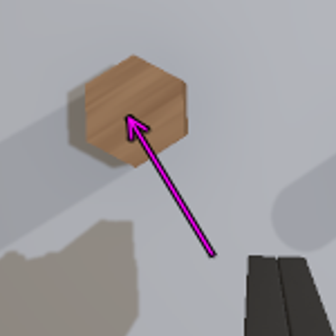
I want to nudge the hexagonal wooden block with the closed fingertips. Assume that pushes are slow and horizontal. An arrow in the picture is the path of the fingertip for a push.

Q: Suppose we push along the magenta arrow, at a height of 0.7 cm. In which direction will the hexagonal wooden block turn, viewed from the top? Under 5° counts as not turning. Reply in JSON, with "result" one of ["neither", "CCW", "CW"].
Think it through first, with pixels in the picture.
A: The push goes from [212, 254] to [129, 118].
In the picture, it goes mostly up.
The center of mass is at [139, 110].
The push's line passes left of the center of mass.
Pushing up, left of the center of mass, turns it clockwise.
Answer: {"result": "CW"}
